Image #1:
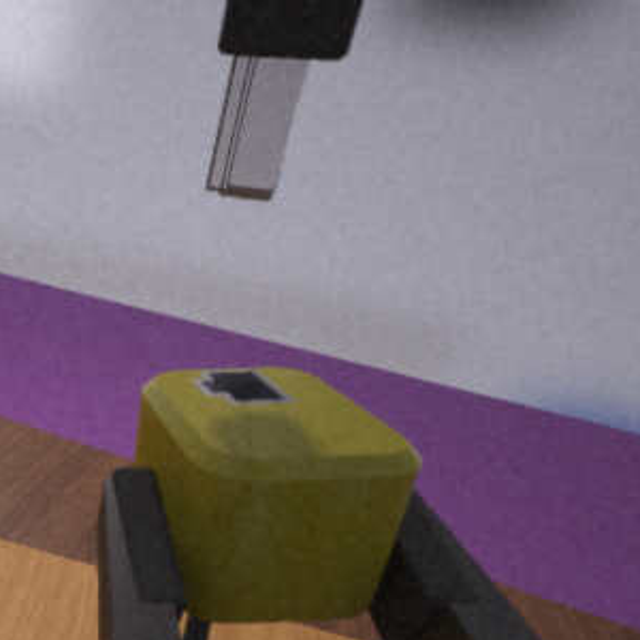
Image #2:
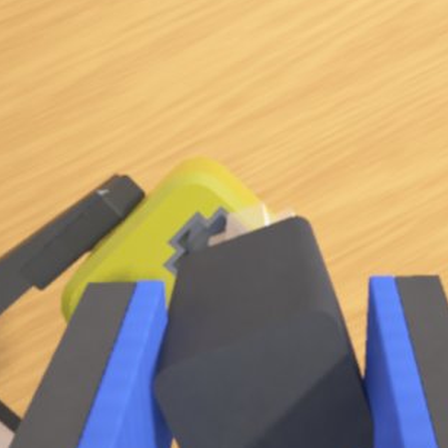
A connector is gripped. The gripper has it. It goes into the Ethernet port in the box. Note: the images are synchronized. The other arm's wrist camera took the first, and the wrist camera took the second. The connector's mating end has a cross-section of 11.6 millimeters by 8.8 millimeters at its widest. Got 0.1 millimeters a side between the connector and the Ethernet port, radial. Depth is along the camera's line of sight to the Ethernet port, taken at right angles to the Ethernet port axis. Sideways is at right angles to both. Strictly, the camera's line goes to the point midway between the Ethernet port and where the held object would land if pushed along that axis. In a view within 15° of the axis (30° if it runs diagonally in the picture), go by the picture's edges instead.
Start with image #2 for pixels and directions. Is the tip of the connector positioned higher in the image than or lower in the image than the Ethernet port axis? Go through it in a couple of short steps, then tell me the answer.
Tip at [259, 243], Ethernet port at [211, 252]
Gap along the axis ≈ 23.8 mm
Pushed straight in, it lands at [253, 209]
Its miss has a component of 41.5 px toward the top of the picture
Scale that way ≈ 5.79 px/mm
Offset = 41.5 / 5.79 = 7.2 mm
=> higher

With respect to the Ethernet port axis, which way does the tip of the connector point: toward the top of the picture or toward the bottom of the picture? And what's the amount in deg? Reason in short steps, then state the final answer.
Tip at [259, 243]
30 mm back along its center line: [265, 355]
If it were straight, that would be at [272, 323]
The difference has a component of 31.4 px toward the bottom of the picture
At about 10.46 px/mm, that's 31.4 / 10.46 = 3.0 mm
Its tail end leans asin(3.0 / 30) = 6° that way, so its tip points toward the top of the picture
=> 6 degrees up

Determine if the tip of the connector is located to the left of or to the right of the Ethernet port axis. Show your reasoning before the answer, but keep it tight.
Tip at [259, 243], Ethernet port at [211, 252]
Gap along the axis ≈ 23.8 mm
Pushed straight in, it lands at [253, 209]
Its miss has a component of 42.7 px to the right
Scale that way ≈ 5.98 px/mm
Offset = 42.7 / 5.98 = 7.1 mm
=> right

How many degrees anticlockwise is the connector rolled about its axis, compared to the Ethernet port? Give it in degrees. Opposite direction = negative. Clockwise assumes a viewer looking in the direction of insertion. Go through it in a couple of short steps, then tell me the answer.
Across its tip, its midline runs from [218, 259] to [299, 229]
Matched to the Ethernet port, that would run from [228, 273] to [289, 214]
So it's rolled about 26° clockwise
=> -26
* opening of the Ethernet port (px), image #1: [244, 385]
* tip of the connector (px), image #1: [248, 193]
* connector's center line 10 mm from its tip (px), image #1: [269, 105]
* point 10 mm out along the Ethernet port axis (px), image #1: [258, 314]
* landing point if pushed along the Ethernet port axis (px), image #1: [219, 364]

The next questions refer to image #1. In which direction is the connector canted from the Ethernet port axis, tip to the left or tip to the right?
left

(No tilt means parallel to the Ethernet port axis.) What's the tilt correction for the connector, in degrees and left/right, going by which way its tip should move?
5° right
